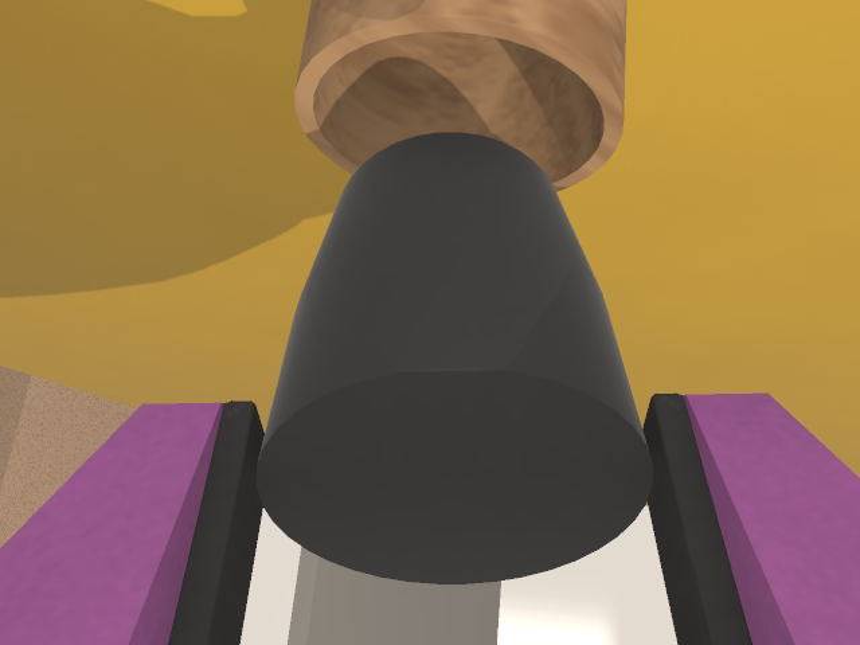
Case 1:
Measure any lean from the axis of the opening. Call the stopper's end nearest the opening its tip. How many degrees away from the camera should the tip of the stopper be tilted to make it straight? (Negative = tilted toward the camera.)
-25°
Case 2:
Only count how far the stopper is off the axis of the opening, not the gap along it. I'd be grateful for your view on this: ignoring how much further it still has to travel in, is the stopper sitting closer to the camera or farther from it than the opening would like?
farther
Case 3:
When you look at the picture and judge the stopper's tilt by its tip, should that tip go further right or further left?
The tip should go further right.
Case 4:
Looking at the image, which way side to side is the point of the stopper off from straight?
Left
